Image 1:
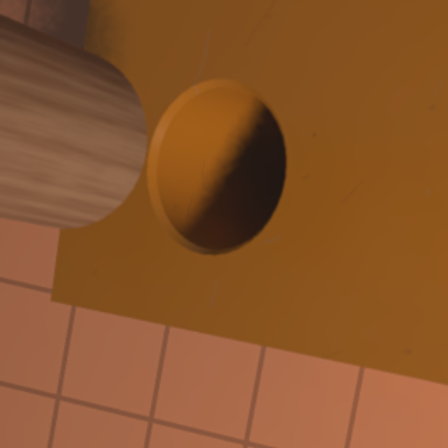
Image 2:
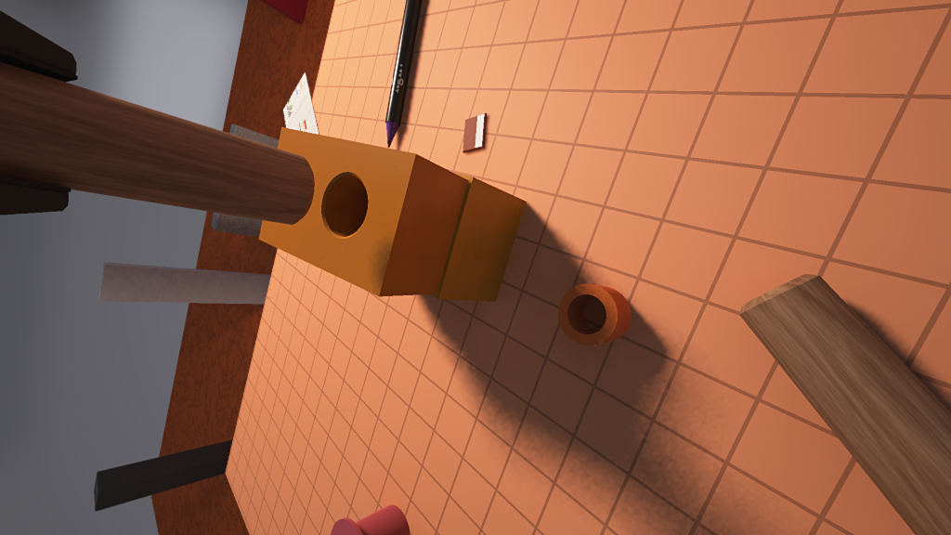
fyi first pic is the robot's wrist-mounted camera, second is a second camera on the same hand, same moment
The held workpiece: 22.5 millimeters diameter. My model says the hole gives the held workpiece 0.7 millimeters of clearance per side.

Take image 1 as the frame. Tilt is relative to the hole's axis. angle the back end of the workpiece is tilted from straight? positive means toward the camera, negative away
+10°

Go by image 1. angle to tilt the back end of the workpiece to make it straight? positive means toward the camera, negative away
-10°

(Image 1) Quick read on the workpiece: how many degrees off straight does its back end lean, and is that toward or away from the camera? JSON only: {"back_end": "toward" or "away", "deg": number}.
{"back_end": "toward", "deg": 10}

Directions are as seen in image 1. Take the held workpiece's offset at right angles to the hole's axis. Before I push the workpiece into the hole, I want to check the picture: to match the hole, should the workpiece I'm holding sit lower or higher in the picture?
higher

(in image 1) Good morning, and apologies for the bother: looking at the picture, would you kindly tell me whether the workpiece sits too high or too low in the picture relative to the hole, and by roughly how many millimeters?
Too low, by 1.4 mm

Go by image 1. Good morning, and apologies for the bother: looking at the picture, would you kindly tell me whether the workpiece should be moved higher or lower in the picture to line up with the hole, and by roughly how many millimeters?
Higher, by 1.4 mm

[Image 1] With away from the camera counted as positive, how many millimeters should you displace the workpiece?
-2.3 mm

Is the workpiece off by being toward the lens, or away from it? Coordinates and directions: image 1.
Away from the lens, 2.3 mm.

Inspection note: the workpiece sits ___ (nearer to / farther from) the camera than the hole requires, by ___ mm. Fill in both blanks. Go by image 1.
Farther from, 2.3 mm

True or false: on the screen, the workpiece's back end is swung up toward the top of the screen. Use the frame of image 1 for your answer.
True
